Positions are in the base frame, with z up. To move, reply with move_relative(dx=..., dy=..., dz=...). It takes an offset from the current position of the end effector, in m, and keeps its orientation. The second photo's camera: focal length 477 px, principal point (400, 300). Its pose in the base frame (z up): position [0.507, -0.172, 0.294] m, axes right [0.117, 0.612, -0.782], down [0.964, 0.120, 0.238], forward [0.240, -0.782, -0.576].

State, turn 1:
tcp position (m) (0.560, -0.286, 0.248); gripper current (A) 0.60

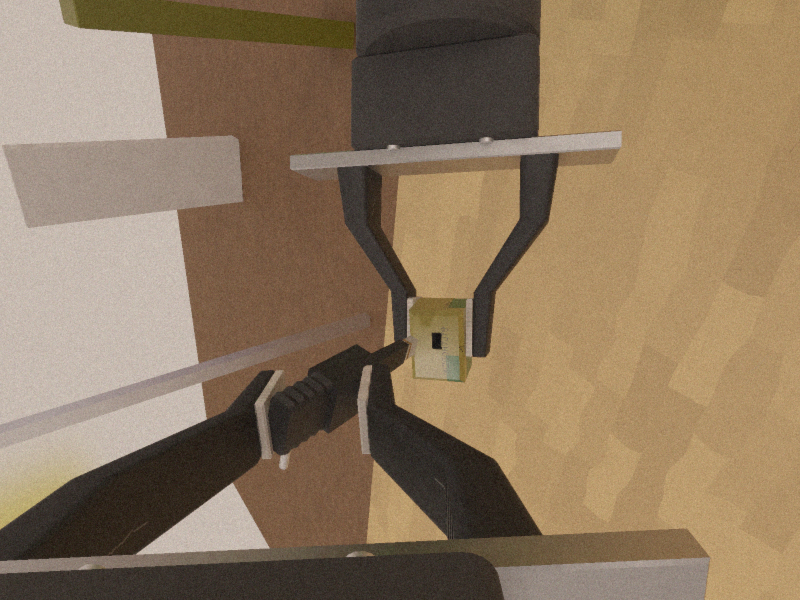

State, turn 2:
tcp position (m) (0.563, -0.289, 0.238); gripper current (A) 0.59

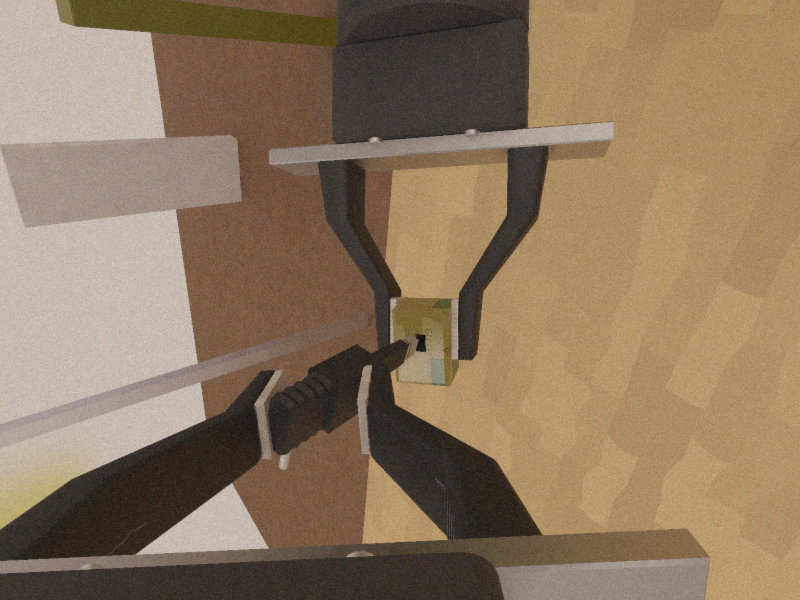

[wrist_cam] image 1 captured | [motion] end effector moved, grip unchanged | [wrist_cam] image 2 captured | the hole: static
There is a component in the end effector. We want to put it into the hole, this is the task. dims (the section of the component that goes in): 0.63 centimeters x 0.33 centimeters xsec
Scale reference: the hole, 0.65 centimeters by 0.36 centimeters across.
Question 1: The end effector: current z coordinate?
0.238

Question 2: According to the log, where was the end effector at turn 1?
(0.560, -0.286, 0.248)

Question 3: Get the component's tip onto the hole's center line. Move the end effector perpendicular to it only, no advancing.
move_relative(dx=0.000, dy=0.002, dz=-0.001)

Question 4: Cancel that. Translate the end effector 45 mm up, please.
move_relative(dx=0.000, dy=0.000, dz=0.045)
